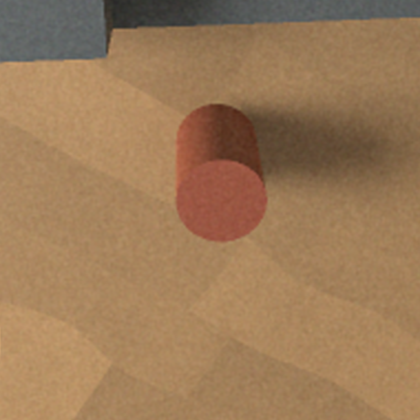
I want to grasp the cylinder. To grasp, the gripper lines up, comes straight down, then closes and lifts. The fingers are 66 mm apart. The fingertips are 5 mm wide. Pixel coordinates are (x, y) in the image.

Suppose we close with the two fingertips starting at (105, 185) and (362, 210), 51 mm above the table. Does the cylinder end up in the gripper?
No
